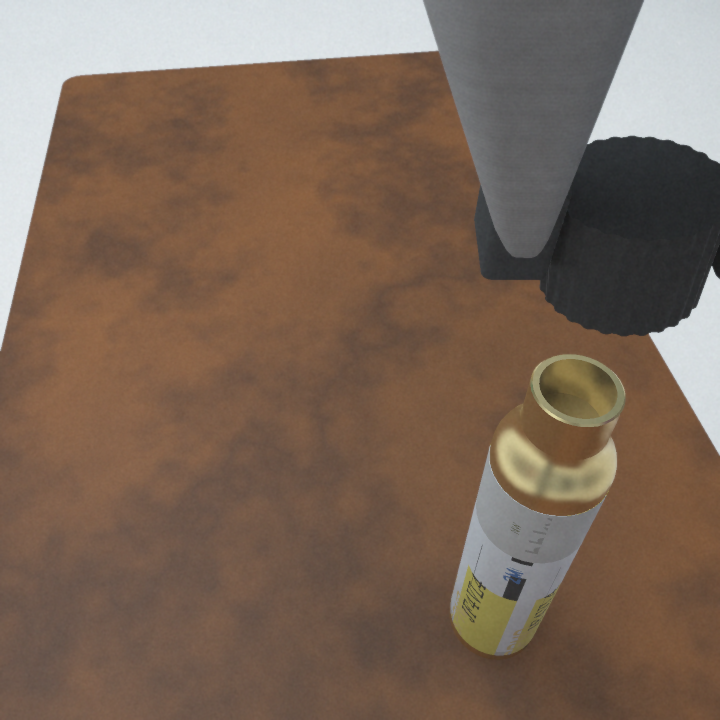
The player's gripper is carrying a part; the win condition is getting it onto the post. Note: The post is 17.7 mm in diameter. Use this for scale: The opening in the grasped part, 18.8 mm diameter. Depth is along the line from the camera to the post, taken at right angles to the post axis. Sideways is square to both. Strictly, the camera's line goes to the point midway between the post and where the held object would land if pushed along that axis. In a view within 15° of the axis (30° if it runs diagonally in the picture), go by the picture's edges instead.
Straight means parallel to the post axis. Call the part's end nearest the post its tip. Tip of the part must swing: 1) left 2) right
1

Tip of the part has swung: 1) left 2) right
2
